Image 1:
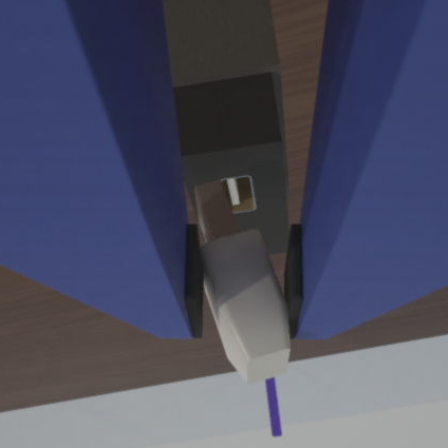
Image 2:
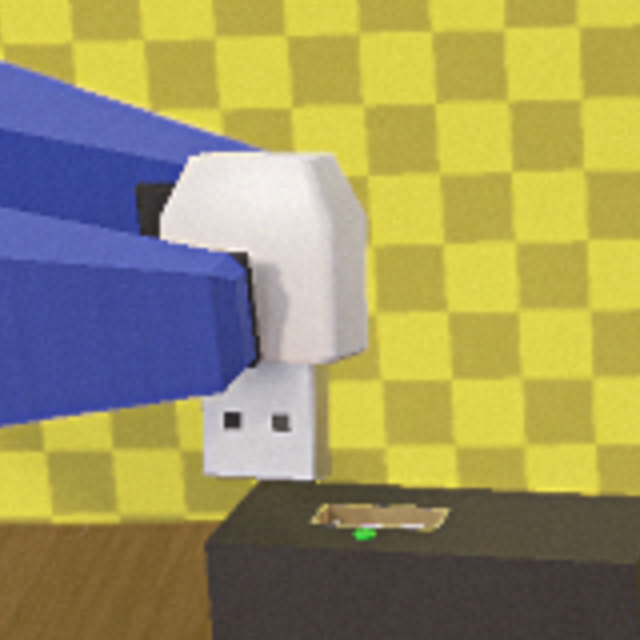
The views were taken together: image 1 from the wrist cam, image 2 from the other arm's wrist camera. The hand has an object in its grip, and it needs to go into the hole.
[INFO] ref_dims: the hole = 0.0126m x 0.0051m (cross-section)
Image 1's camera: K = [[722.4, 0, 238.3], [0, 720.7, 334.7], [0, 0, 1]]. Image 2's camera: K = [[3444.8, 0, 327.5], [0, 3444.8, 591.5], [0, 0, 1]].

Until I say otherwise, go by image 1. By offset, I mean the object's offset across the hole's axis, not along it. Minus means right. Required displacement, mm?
-5.4 mm

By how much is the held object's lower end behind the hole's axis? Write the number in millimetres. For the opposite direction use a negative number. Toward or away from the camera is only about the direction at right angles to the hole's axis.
-9.5

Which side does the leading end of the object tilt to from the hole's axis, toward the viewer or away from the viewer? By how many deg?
away, 1.3°

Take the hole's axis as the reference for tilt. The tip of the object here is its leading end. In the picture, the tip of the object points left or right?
left

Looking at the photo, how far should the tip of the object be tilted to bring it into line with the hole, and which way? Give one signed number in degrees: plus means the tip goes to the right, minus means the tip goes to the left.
11.7°

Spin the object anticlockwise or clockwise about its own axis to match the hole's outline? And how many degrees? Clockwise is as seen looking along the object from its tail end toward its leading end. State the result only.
anticlockwise, 5.6°

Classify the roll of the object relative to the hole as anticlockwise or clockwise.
clockwise
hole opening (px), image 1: (238, 195)
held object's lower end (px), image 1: (208, 200)
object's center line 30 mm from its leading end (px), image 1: (264, 358)
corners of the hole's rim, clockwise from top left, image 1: (220, 180), (249, 175), (255, 209), (229, 213)
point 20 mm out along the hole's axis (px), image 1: (250, 294)
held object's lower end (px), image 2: (267, 476)
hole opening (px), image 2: (380, 516)
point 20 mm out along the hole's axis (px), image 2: (367, 326)
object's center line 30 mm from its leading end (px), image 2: (261, 171)
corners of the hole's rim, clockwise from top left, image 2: (327, 504), (447, 510), (434, 528), (312, 523)
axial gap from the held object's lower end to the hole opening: 5.7 mm
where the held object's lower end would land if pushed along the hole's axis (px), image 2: (272, 529)
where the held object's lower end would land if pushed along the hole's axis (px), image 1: (205, 171)

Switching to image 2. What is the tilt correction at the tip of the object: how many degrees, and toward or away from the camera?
11.3° away from the camera
